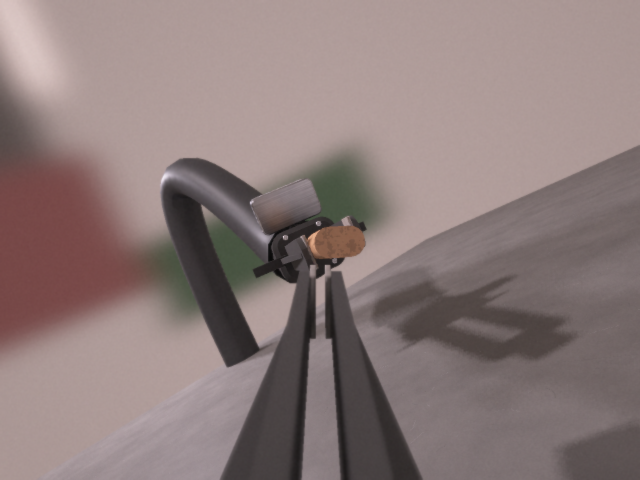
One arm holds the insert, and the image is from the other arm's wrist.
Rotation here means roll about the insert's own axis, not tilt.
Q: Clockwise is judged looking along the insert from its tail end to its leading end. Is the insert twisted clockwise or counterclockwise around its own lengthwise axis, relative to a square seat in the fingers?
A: Counterclockwise
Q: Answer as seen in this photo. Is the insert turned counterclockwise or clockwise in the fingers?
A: Clockwise
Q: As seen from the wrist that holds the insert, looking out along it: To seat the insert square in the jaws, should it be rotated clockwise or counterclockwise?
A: Clockwise
